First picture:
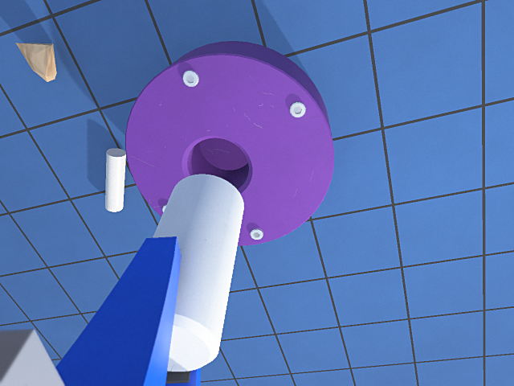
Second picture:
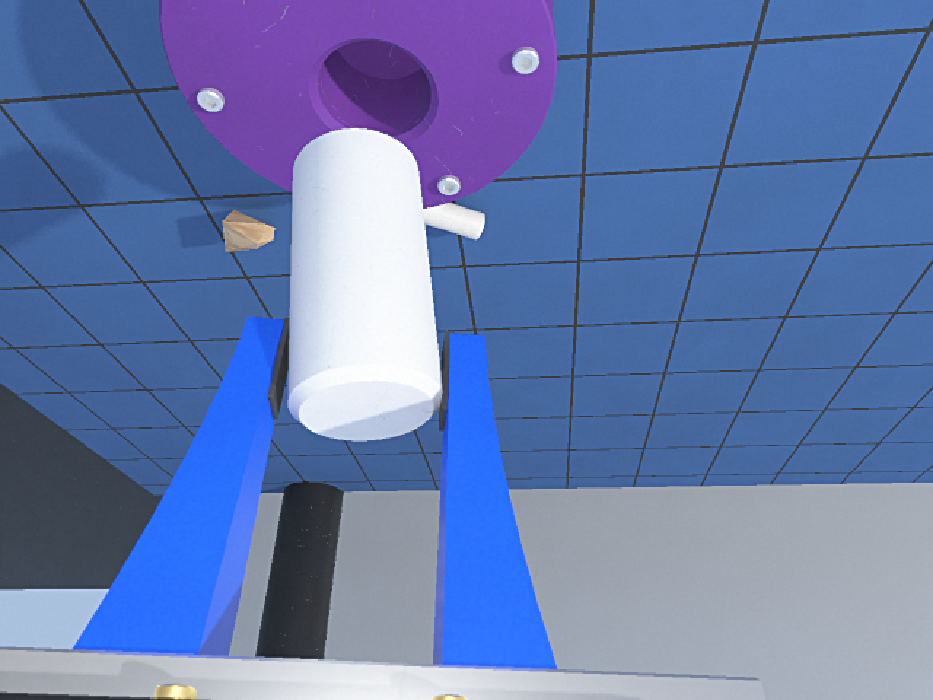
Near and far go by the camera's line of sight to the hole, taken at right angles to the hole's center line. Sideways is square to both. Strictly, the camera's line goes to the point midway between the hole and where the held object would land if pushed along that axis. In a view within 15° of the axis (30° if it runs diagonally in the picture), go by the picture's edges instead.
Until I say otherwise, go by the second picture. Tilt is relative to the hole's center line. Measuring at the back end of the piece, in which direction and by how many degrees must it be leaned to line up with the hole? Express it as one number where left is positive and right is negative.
+8°
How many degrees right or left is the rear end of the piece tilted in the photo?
8° right.
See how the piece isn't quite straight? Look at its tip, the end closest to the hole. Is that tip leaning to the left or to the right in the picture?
Left
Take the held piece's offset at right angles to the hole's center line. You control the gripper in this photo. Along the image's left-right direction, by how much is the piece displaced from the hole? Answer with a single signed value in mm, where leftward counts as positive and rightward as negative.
+1.5 mm
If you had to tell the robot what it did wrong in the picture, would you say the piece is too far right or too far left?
I'd say it's too far left.
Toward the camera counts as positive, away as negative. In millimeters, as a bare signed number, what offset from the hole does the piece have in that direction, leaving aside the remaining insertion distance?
2.3
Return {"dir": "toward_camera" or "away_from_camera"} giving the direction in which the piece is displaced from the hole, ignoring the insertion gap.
{"dir": "toward_camera"}
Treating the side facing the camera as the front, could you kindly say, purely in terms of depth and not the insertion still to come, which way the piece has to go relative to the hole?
Toward the back
